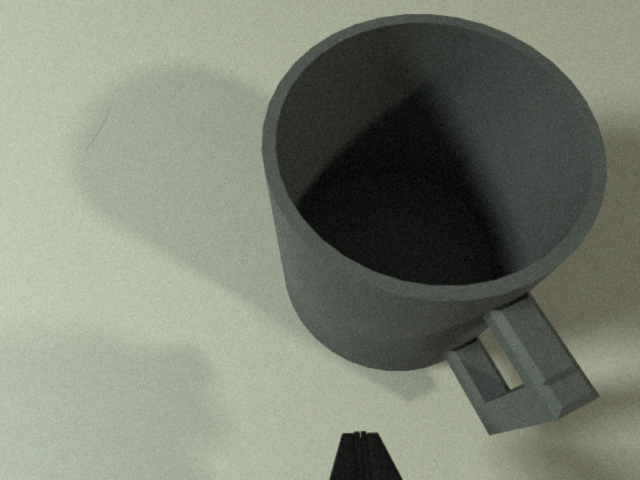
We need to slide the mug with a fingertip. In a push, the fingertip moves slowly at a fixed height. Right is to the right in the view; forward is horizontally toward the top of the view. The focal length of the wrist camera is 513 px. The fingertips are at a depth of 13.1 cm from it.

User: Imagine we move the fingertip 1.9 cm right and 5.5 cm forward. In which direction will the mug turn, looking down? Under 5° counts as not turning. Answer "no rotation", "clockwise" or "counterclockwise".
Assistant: no rotation

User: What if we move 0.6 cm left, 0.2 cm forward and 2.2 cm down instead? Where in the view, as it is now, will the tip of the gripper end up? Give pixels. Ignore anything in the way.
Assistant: [335, 441]
